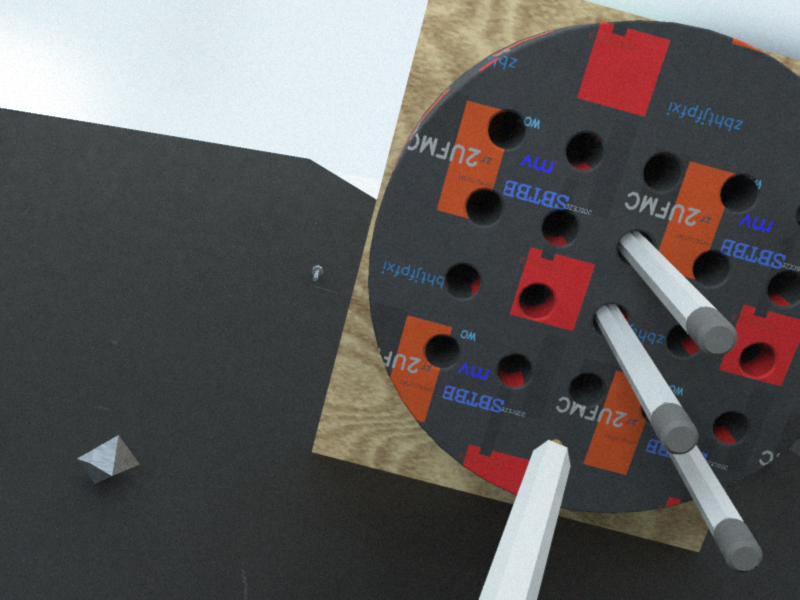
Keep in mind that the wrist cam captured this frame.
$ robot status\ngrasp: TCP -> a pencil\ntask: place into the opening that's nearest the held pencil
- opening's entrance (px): [537, 301]
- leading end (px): [557, 440]
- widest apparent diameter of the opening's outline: 36 px
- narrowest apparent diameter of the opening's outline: 34 px
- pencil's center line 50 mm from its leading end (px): [524, 547]
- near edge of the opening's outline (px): [532, 285]
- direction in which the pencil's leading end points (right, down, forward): [0.27, -0.21, 0.94]
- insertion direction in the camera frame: [0.04, -0.28, 0.96]
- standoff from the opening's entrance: 84.9 mm
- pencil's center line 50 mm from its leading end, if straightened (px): [593, 568]
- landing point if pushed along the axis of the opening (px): [524, 323]
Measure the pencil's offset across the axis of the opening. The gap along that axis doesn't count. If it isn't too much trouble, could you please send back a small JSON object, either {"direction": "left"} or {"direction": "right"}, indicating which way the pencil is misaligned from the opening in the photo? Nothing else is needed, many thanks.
{"direction": "left"}
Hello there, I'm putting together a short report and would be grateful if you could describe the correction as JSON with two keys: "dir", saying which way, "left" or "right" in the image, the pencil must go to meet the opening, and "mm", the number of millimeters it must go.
{"dir": "right", "mm": 5.7}
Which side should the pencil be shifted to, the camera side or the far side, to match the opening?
The camera side, 5.6 mm.
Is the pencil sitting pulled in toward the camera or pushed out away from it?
Pushed out away from the camera, 5.6 mm.
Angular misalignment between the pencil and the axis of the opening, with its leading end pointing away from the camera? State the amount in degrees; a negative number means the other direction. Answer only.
7
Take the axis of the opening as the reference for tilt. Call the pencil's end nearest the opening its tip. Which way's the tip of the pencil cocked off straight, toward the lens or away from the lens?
Away
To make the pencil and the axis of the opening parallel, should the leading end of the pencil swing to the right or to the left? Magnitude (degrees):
left, 11°
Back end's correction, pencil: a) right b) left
a
